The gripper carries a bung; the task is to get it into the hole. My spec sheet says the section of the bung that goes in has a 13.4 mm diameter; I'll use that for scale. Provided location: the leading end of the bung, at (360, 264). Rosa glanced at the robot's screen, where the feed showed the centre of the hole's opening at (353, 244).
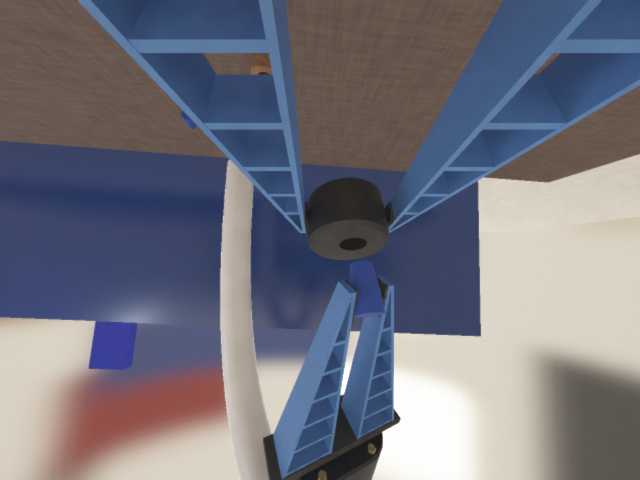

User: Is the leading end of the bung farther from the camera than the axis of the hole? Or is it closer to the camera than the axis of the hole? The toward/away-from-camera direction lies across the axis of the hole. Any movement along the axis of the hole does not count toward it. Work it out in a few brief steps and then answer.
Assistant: Tip at (360, 264), hole at (353, 244)
Gap along the axis ≈ 9.0 mm
Pushed straight in, it lands at (358, 248)
Its miss has a component of 4.8 px farther from the camera
Scale that way ≈ 0.86 px/mm
Offset = 4.8 / 0.86 = 5.6 mm
Answer: farther

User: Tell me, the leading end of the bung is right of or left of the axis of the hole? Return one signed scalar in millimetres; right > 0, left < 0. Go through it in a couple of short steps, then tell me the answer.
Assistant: Tip at (360, 264), hole at (353, 244)
Gap along the axis ≈ 9.0 mm
Pushed straight in, it lands at (358, 248)
Its miss has a component of 5.3 px right
Scale that way ≈ 1.97 px/mm
Offset = 5.3 / 1.97 = 2.7 mm
Answer: +2.7

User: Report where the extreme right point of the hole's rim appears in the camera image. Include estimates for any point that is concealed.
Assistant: (367, 242)

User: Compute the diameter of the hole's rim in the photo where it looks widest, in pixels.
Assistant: 28 px

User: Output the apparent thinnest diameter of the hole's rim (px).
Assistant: 13 px

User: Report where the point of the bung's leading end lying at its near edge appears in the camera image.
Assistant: (360, 260)

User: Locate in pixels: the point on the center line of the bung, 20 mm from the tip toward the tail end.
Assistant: (367, 305)

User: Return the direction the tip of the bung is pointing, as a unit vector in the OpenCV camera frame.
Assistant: [-0.07, -0.88, 0.47]

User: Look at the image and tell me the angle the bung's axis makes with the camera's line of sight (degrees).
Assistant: 70°

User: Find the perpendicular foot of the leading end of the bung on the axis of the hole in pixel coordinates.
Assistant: (354, 261)
